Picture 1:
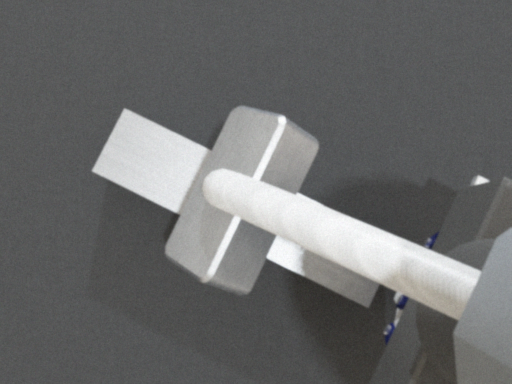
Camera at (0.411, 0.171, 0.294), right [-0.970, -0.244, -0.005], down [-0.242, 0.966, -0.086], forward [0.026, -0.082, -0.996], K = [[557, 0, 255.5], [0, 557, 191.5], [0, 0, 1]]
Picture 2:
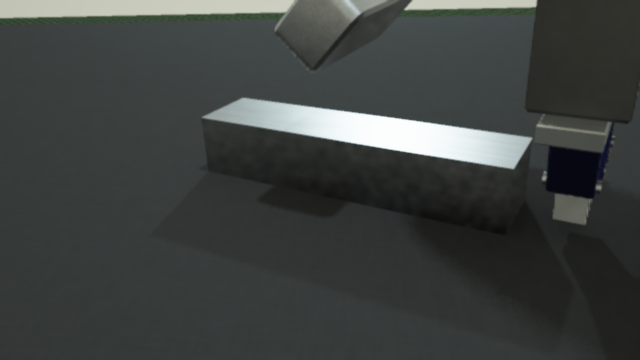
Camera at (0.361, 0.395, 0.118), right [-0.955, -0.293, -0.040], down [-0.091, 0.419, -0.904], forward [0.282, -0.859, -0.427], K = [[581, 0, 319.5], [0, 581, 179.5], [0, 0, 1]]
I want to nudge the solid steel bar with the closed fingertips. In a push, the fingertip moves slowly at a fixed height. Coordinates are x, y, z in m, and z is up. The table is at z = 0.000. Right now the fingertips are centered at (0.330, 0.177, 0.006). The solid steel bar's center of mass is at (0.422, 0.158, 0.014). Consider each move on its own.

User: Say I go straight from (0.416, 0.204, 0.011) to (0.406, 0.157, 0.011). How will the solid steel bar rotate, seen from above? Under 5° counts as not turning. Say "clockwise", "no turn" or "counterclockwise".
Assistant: counterclockwise

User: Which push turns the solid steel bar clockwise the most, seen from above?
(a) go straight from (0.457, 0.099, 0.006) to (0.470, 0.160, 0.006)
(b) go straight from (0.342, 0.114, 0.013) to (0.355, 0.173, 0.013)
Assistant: (b)

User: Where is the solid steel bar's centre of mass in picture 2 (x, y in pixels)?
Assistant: (354, 156)

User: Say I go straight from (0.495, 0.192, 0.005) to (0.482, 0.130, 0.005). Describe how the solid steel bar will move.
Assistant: It slides, and turns clockwise by about 35° (seen from above).

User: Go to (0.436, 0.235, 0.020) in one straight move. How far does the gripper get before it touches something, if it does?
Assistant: About 0.015 m

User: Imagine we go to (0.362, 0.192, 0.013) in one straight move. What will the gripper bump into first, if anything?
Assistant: The solid steel bar
